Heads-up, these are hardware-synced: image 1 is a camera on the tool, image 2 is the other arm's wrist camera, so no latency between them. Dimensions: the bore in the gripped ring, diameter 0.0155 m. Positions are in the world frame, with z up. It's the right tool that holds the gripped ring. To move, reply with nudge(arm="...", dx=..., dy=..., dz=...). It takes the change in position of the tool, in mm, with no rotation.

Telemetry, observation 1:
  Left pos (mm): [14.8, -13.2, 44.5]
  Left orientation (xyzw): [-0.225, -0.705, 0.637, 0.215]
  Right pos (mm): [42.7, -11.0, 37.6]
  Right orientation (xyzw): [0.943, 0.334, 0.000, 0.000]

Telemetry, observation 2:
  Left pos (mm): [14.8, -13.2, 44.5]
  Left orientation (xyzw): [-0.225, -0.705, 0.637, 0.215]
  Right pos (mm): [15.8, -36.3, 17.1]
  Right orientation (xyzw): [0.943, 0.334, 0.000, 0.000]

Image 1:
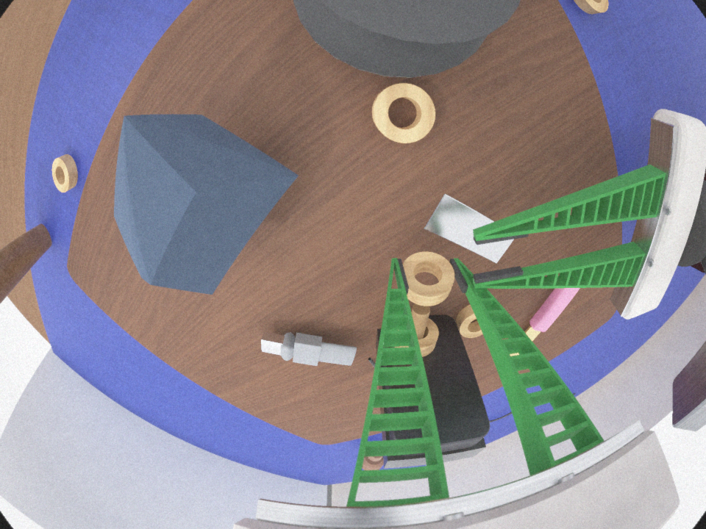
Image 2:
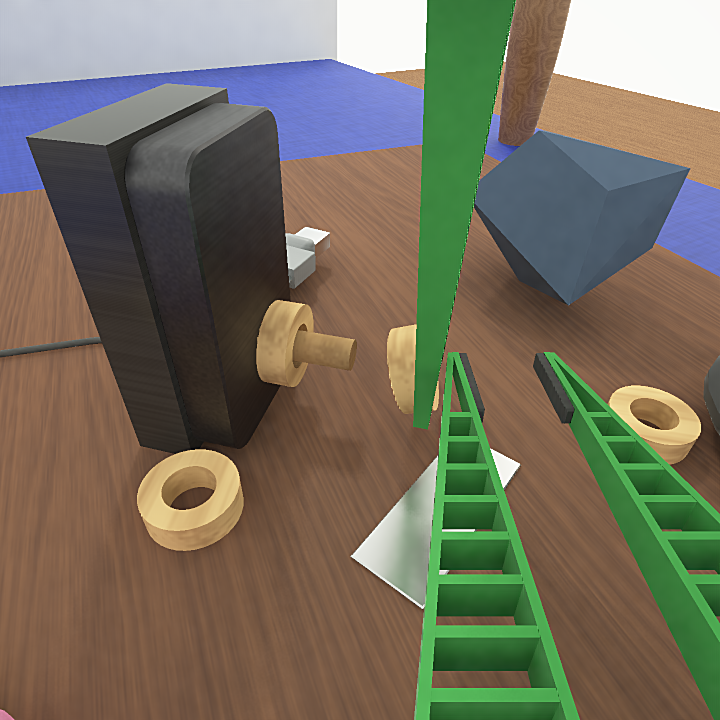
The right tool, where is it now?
[15.8, -36.3, 17.1]
